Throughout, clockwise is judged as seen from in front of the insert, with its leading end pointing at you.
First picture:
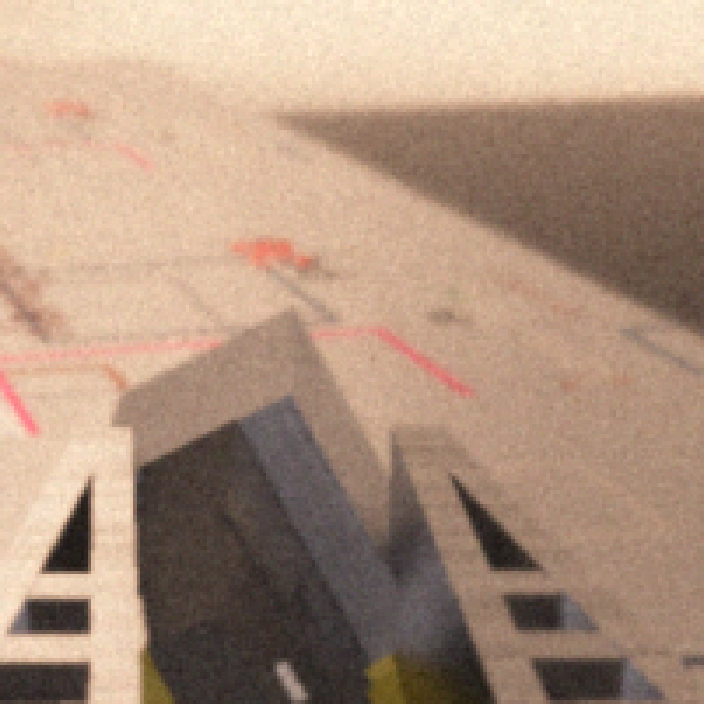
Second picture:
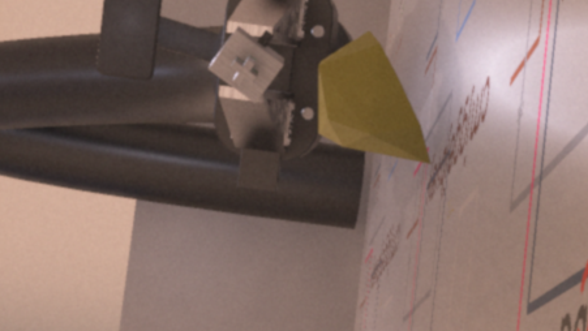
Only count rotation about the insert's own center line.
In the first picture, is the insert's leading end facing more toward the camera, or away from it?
Away
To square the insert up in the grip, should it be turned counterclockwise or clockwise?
Counterclockwise
